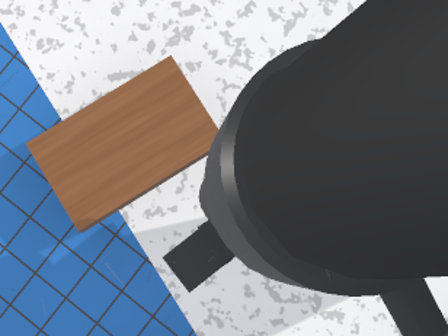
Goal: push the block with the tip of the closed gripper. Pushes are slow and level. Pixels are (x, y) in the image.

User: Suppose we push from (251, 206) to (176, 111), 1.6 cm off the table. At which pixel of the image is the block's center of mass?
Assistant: (126, 145)

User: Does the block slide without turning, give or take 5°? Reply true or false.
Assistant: false
